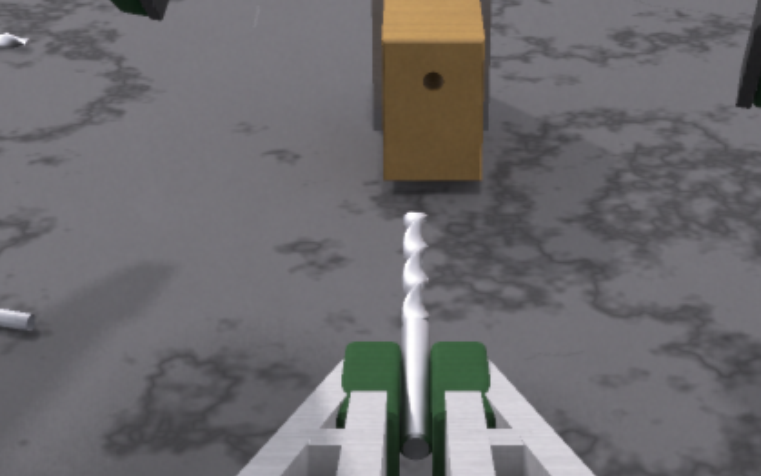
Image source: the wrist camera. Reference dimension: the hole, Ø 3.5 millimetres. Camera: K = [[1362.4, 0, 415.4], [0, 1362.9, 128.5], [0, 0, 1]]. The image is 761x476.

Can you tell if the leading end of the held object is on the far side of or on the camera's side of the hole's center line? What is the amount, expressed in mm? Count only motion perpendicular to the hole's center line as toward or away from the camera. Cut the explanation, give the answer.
Camera's side, 2.9 mm

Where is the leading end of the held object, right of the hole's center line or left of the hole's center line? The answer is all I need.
Left

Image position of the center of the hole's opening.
(433, 81)

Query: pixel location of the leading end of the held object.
(415, 217)

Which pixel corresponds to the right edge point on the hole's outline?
(443, 81)

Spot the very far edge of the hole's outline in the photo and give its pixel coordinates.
(433, 91)

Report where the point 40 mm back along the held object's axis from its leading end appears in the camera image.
(415, 400)

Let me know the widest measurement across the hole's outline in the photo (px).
21 px

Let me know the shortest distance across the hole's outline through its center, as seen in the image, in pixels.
19 px

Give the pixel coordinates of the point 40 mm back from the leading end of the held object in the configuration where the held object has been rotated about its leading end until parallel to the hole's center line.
(415, 400)

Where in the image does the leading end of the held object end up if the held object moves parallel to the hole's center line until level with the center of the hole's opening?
(415, 65)
